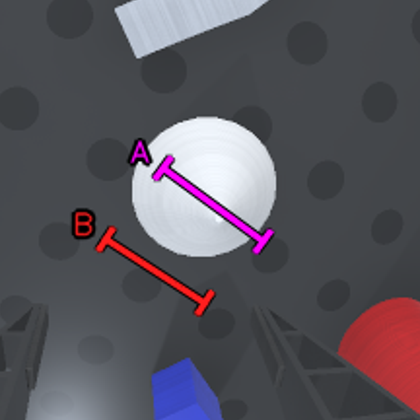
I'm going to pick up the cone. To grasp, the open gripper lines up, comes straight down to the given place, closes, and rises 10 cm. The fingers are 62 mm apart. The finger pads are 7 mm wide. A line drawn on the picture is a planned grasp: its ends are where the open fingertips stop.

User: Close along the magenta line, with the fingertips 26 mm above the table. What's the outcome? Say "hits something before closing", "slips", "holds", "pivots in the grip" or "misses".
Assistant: slips
